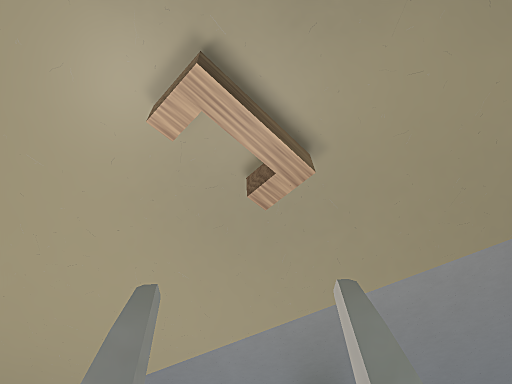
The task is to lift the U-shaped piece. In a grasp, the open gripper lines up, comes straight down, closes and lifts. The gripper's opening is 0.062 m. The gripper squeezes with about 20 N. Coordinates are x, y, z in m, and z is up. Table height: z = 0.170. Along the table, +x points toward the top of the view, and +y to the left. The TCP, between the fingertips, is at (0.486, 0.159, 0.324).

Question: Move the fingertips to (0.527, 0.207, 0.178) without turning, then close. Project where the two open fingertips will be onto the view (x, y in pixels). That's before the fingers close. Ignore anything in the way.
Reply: (112, 51) and (213, 52)

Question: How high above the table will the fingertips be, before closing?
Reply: 0.008 m

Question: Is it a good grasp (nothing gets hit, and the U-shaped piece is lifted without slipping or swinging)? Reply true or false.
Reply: false
